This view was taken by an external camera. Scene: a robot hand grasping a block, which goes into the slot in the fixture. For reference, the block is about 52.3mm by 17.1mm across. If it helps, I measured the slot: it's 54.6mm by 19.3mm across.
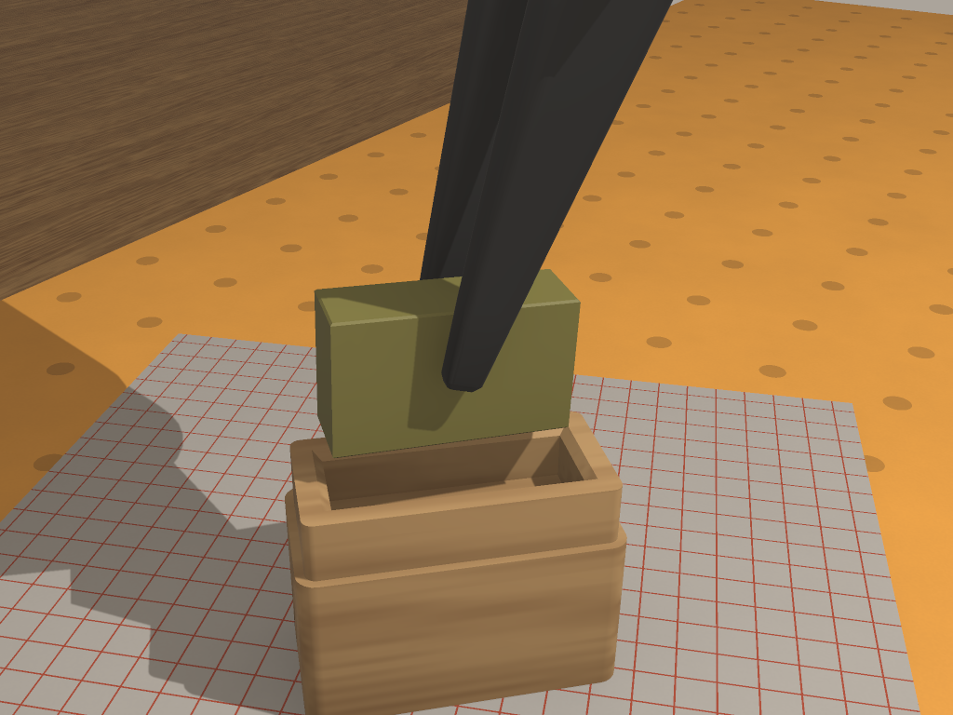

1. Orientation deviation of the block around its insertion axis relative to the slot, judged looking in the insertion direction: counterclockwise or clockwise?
counterclockwise
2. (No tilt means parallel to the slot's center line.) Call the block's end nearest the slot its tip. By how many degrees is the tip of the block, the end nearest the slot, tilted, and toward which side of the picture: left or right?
2° to the left
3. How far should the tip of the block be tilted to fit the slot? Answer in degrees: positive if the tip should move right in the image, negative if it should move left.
+2°
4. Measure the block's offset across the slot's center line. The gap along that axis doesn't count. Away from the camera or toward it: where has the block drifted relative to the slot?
Away from it
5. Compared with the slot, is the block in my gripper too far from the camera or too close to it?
It's too far from the camera.
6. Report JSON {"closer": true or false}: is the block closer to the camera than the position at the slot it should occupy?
{"closer": false}
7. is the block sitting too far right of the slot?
no
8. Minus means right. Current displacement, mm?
2.0 mm
